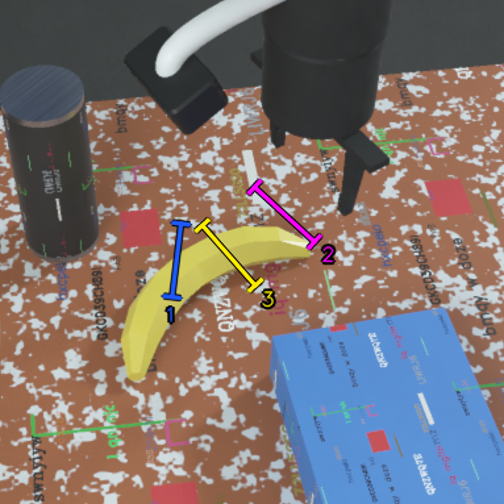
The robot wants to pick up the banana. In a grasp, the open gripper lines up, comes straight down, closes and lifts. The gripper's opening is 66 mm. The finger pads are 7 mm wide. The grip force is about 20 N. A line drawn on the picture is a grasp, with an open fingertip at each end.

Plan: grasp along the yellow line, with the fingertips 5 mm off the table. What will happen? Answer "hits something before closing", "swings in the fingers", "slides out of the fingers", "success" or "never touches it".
success
